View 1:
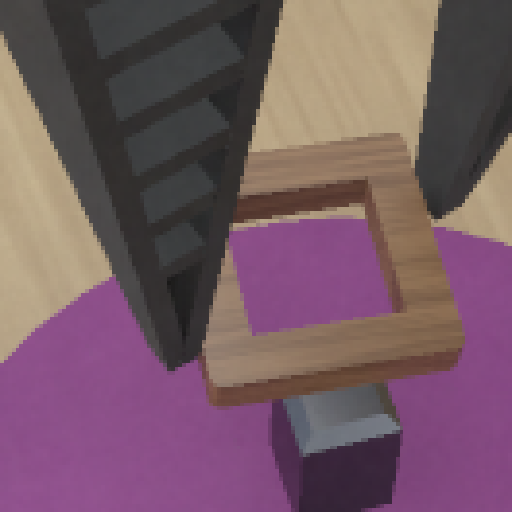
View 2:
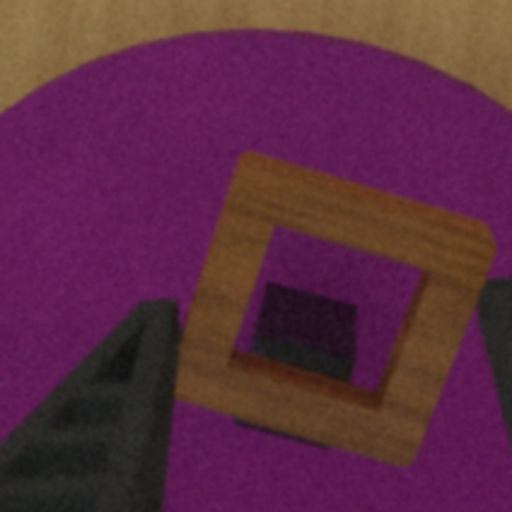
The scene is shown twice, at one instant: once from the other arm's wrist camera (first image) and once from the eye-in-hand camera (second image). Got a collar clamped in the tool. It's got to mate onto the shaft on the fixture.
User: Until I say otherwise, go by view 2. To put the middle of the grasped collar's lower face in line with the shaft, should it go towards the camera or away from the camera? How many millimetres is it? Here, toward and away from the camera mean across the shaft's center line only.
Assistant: away, 13.4 mm

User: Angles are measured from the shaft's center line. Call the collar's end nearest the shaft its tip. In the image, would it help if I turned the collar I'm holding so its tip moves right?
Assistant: Yes

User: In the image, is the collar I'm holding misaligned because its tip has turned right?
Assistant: No

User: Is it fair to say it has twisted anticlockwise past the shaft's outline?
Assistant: No

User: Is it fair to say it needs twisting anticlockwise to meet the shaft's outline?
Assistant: Yes

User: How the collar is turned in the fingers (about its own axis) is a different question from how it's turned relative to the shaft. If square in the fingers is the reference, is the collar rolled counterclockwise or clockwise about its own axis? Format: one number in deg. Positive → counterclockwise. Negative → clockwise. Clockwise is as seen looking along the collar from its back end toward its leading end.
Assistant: -22

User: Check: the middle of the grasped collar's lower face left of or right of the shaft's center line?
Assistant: right
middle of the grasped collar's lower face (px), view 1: (306, 280)
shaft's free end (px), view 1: (337, 390)
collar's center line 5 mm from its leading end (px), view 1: (311, 257)
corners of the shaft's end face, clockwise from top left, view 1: (290, 367), (362, 349), (384, 413), (312, 431)
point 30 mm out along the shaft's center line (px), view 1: (350, 243)
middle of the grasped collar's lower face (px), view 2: (326, 301)
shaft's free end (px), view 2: (293, 398)
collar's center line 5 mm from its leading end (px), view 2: (327, 318)
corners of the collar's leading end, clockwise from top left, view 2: (241, 147), (493, 223), (406, 447), (166, 374)
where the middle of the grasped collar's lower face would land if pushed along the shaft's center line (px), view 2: (326, 294)
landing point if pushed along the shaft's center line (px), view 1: (306, 290)
